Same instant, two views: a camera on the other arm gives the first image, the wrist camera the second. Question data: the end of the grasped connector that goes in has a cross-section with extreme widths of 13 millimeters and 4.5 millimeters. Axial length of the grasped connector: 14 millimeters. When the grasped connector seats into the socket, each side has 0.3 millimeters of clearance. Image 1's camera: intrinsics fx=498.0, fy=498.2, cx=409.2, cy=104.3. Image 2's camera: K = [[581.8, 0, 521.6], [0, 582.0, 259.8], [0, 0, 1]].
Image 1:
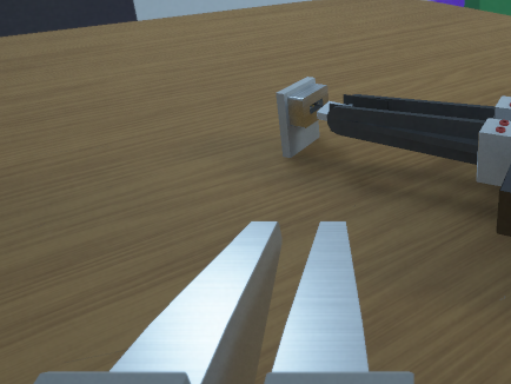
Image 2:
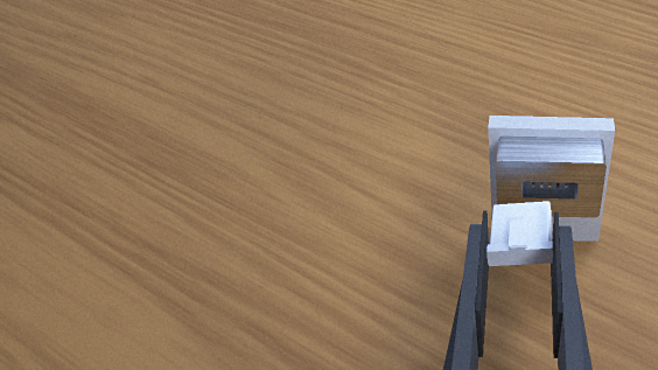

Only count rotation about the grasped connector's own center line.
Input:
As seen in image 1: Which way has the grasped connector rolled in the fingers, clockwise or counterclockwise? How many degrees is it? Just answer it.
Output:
Counterclockwise, 9 degrees

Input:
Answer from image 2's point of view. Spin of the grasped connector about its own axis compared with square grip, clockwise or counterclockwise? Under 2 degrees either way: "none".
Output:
Counterclockwise
